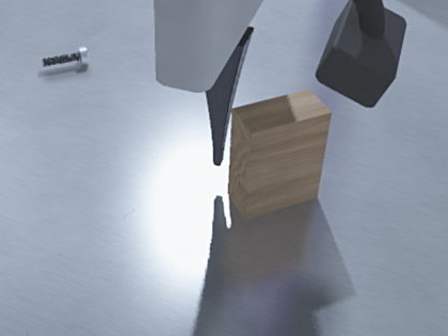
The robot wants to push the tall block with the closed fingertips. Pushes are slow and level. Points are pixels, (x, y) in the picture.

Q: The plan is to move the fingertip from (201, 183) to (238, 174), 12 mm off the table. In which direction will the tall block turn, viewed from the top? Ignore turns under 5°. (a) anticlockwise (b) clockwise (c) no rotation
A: b
